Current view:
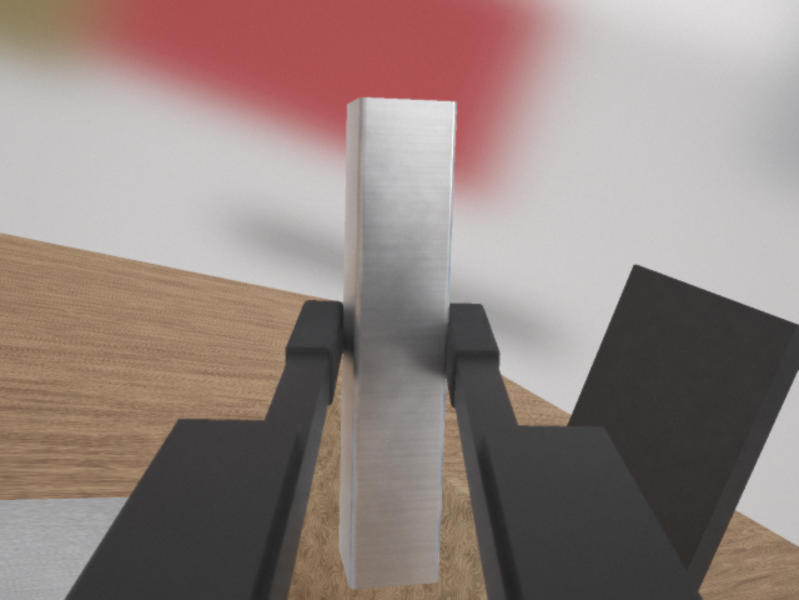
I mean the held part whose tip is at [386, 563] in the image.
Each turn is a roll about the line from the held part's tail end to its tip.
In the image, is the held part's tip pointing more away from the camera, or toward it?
away
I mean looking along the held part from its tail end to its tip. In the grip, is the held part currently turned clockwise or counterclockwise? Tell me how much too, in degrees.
12° counterclockwise
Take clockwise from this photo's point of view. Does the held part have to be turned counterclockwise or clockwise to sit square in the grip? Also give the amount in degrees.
12° clockwise
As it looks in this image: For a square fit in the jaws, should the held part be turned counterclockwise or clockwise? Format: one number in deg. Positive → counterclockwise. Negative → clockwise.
-12
